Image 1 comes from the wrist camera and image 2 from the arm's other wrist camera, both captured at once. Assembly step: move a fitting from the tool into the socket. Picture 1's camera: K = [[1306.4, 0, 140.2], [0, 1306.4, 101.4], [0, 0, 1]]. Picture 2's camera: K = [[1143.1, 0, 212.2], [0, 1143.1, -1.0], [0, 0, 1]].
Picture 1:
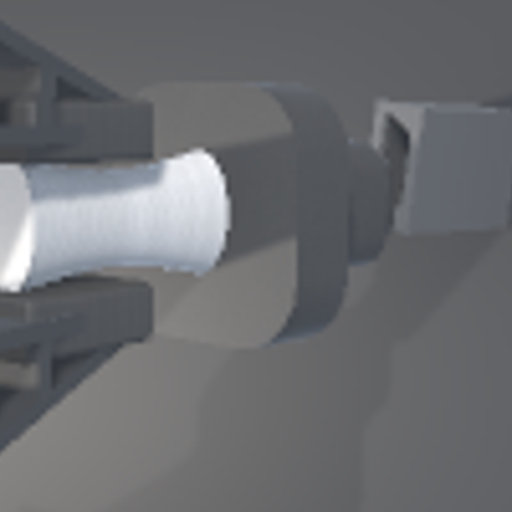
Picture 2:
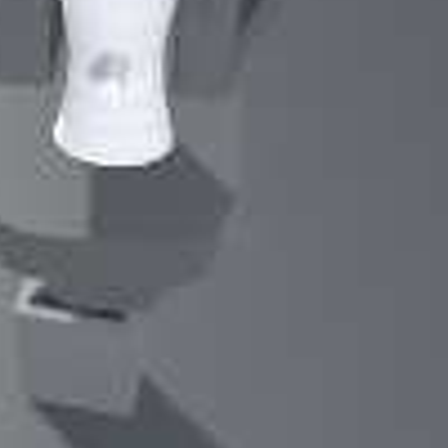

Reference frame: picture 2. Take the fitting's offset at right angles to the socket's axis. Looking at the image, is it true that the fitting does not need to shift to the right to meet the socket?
Yes
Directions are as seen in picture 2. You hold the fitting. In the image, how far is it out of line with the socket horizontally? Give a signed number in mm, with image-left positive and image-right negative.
-4.8 mm
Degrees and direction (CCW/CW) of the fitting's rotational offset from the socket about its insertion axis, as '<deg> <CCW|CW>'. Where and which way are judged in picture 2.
8 CCW
